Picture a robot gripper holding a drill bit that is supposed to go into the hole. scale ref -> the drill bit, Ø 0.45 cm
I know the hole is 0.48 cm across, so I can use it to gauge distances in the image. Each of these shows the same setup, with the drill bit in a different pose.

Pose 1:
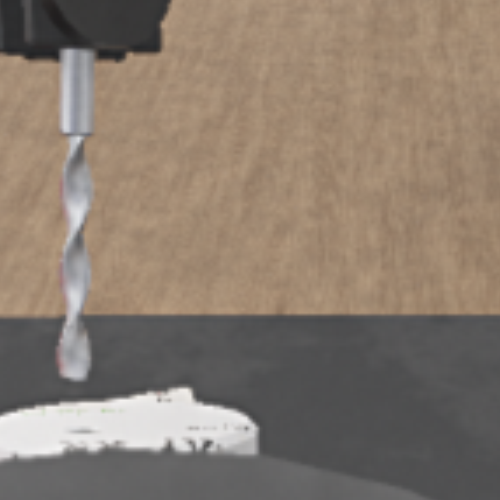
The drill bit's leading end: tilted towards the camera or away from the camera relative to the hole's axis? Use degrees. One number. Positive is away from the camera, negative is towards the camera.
+3

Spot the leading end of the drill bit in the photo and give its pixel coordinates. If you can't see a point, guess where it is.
(73, 376)

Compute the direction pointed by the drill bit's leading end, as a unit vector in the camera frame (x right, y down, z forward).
[-0.02, 0.98, 0.21]

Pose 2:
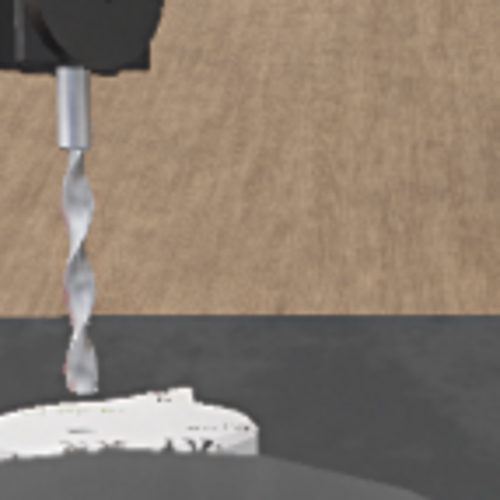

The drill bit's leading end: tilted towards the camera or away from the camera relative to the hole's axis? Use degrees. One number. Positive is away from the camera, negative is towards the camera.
0

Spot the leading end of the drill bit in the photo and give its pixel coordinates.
(82, 391)

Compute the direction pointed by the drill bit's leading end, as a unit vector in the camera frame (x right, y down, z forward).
[0.02, 0.99, 0.16]

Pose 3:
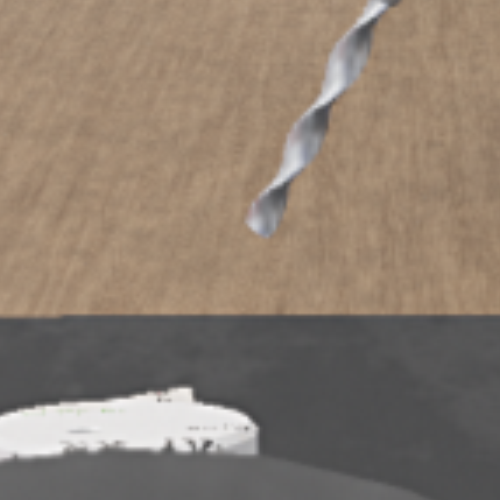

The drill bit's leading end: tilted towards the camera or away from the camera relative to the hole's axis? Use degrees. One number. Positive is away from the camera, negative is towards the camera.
+19

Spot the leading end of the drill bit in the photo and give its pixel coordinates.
(257, 229)

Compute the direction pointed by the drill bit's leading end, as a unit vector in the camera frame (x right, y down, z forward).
[-0.41, 0.80, 0.45]

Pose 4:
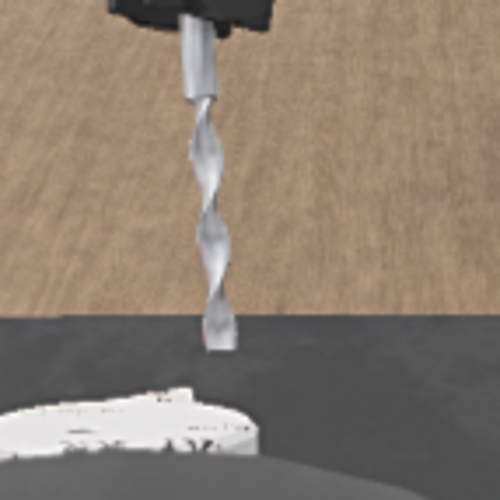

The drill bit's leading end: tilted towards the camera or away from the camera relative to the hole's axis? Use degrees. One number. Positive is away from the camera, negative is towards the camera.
-6

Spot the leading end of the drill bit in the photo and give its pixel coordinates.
(221, 349)

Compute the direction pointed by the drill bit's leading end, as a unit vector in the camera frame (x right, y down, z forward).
[0.08, 1.00, 0.04]

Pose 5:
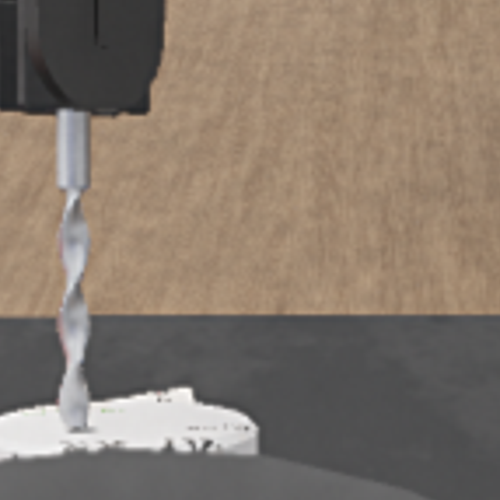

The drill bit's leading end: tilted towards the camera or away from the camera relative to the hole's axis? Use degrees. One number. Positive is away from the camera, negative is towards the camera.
0

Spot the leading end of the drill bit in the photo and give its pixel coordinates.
(74, 425)

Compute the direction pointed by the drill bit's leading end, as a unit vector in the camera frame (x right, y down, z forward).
[-0.01, 0.99, 0.15]

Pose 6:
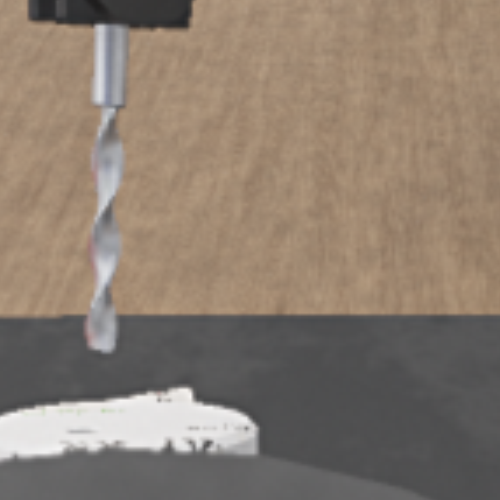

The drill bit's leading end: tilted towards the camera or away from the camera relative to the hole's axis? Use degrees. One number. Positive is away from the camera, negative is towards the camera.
+5

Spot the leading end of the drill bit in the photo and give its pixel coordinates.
(100, 348)

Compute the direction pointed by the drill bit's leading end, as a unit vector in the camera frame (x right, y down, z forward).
[-0.04, 0.97, 0.24]

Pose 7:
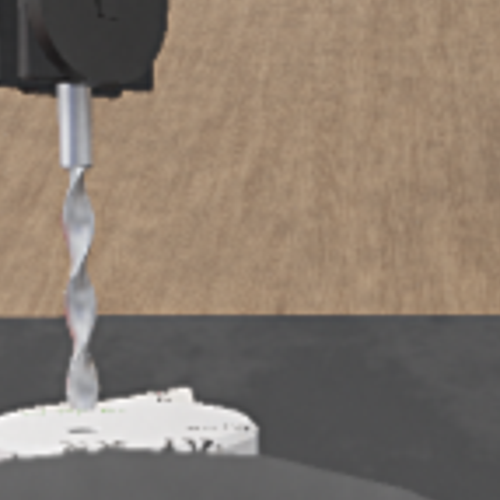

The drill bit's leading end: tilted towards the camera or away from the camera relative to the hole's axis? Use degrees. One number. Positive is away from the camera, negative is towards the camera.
0

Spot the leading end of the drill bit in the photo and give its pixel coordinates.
(83, 408)

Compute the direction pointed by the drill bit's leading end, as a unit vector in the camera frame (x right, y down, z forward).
[0.02, 0.99, 0.16]
